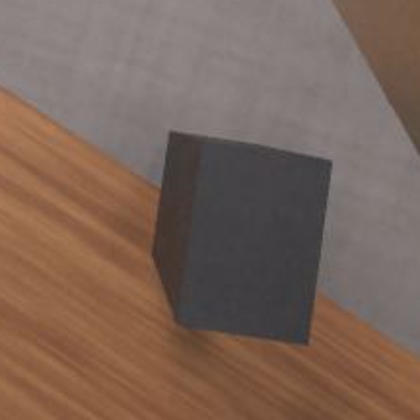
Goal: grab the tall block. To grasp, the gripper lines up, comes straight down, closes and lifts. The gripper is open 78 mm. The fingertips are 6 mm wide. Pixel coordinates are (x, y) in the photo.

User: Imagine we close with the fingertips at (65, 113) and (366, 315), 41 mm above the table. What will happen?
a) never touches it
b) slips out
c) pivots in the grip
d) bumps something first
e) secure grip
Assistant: e
